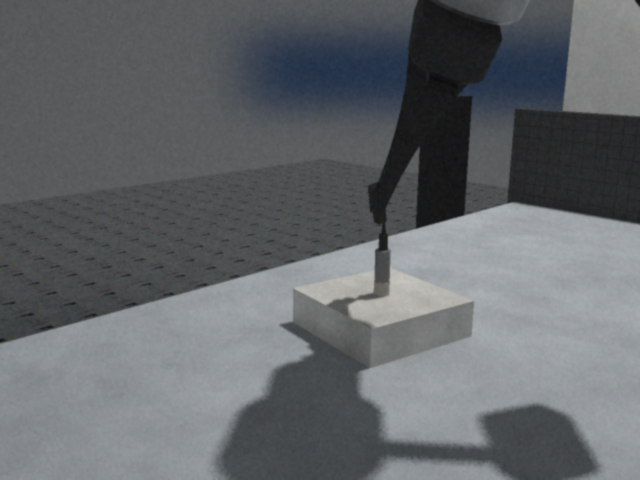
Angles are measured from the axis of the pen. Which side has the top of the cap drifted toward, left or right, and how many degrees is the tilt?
Left, 5°
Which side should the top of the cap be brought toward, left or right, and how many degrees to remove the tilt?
Right, 5°
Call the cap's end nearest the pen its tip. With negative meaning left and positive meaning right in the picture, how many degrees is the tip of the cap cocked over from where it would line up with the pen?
5°
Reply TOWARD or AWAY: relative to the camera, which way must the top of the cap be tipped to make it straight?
AWAY
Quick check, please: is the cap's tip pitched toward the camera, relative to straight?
No
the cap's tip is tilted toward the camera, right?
no
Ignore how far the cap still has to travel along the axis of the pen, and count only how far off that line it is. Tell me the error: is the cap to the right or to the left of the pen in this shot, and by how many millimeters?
To the left, 3.0 millimeters
